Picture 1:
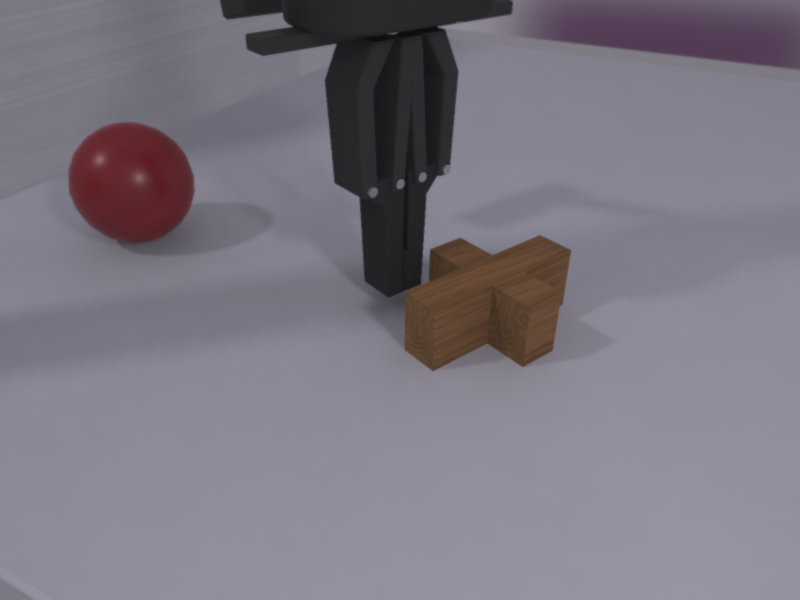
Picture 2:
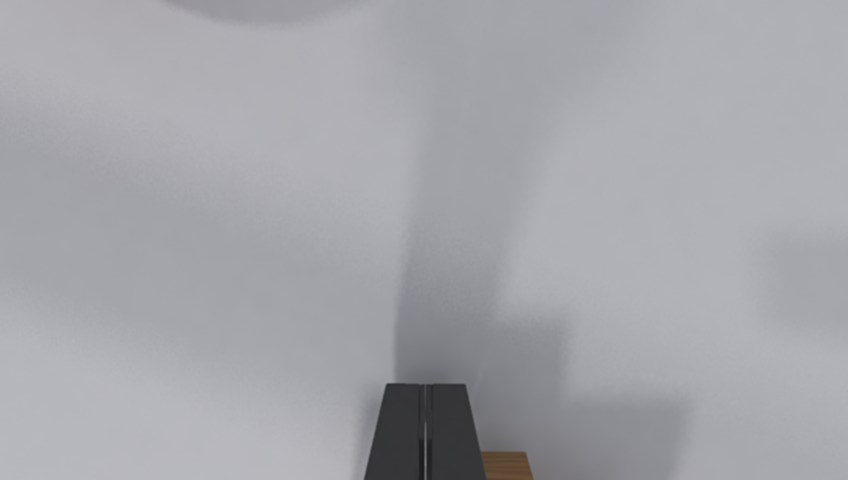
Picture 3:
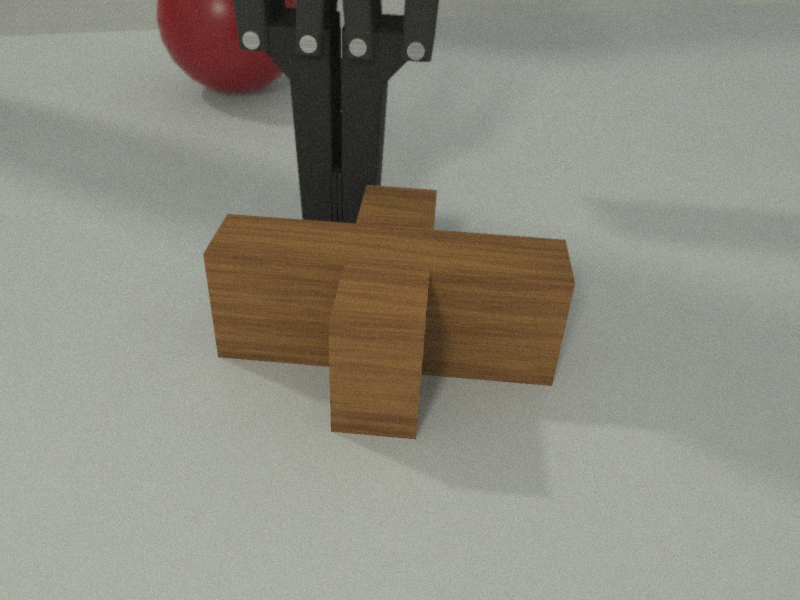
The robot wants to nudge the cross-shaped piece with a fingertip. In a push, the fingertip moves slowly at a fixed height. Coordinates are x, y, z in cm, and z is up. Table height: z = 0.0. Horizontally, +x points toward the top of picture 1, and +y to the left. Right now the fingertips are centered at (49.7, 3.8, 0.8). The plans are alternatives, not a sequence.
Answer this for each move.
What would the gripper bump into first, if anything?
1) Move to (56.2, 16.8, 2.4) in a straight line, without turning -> The ball
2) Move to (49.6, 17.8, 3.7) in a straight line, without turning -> Nothing
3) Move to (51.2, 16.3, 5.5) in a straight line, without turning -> Nothing
